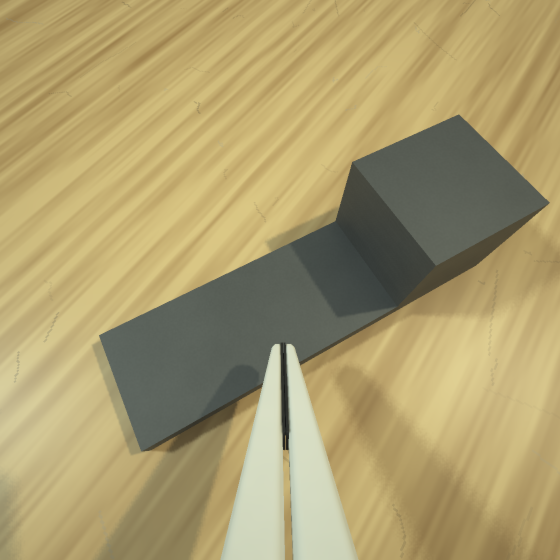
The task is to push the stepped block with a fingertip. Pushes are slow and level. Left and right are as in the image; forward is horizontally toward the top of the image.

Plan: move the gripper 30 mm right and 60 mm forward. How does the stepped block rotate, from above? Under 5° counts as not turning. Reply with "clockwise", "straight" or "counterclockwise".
clockwise

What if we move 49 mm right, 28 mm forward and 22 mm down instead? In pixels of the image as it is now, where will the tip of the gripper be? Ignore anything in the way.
(404, 292)

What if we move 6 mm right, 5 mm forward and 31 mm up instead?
(310, 301)

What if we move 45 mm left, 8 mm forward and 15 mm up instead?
(121, 308)

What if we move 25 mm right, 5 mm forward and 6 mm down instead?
(357, 340)

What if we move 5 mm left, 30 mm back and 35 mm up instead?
(261, 472)
